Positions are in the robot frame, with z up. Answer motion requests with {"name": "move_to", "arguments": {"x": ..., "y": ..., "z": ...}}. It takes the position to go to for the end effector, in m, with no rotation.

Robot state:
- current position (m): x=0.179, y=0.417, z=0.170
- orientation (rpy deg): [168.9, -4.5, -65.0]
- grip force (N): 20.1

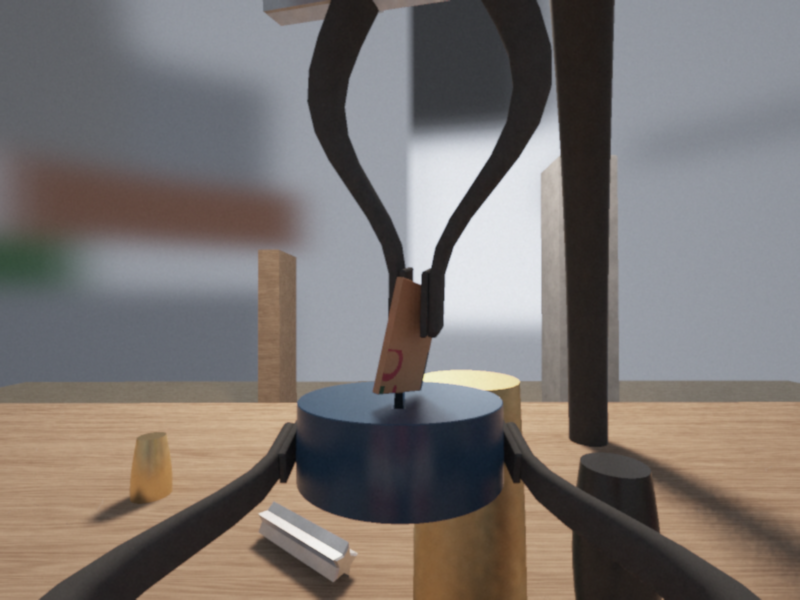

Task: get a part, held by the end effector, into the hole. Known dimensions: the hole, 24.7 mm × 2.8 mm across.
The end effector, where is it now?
x=0.179, y=0.417, z=0.170
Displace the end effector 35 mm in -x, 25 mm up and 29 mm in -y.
{"name": "move_to", "arguments": {"x": 0.144, "y": 0.388, "z": 0.195}}
